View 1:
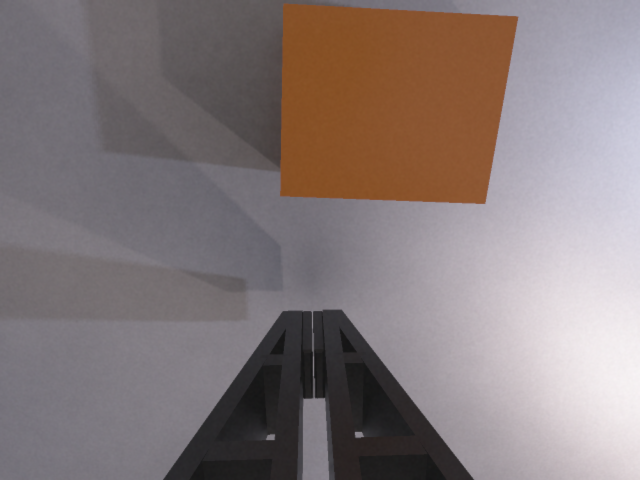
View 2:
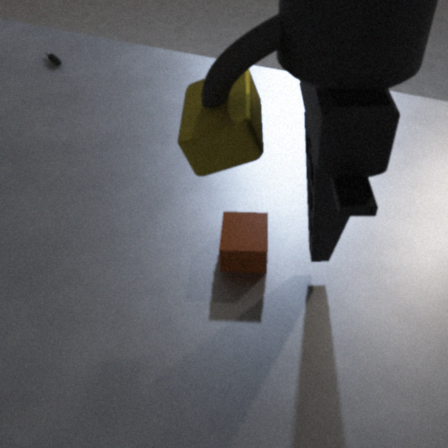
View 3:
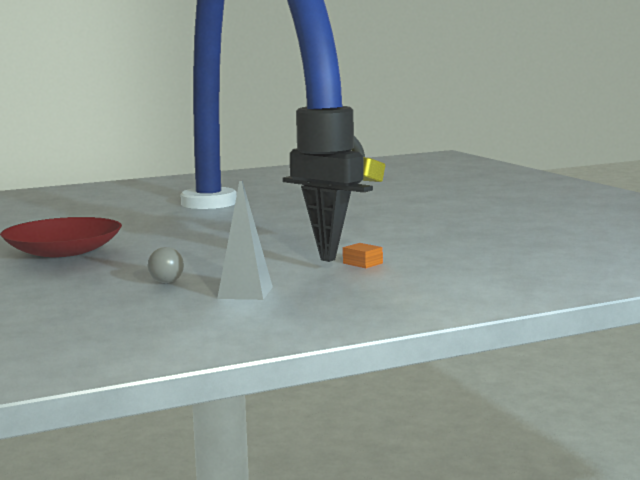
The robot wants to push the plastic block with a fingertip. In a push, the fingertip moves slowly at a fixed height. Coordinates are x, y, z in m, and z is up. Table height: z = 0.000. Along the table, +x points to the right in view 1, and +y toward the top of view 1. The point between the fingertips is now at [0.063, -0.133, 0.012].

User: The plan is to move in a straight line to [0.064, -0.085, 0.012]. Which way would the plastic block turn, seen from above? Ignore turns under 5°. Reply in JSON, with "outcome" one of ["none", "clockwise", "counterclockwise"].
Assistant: {"outcome": "clockwise"}

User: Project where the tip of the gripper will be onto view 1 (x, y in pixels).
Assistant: [318, 112]
